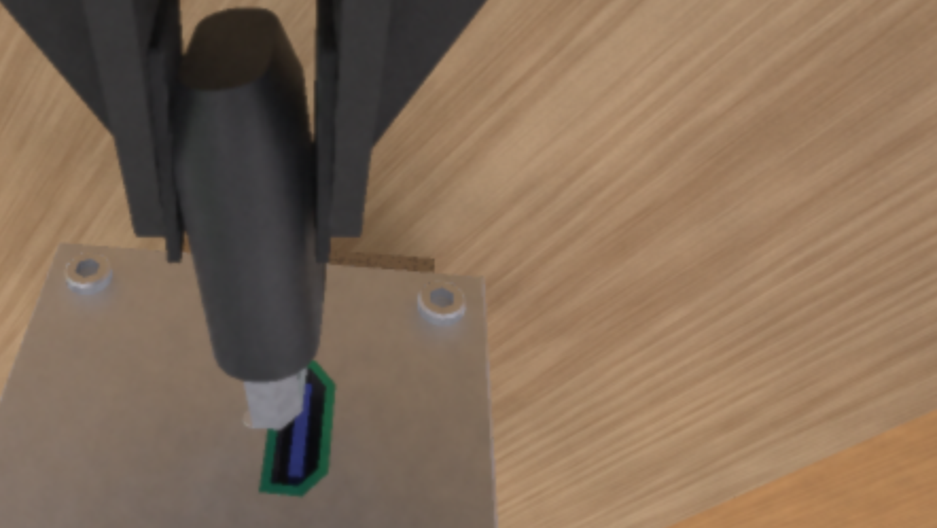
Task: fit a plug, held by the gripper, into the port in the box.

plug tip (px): [284, 374]
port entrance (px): [300, 424]
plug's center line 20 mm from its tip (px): [258, 219]
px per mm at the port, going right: 9.3
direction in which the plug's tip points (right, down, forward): [0.11, 0.83, 0.55]
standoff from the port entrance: 9.4 mm
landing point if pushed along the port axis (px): [284, 424]
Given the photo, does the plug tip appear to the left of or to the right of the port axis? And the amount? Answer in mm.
1.7 mm left
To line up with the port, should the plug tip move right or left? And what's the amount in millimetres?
1.7 mm right
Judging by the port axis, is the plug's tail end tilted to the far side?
yes
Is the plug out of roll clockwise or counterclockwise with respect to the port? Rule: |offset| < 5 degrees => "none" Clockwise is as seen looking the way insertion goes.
none
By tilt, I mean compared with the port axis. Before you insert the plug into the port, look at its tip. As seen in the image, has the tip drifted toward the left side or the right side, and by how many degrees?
The right side, 6 degrees
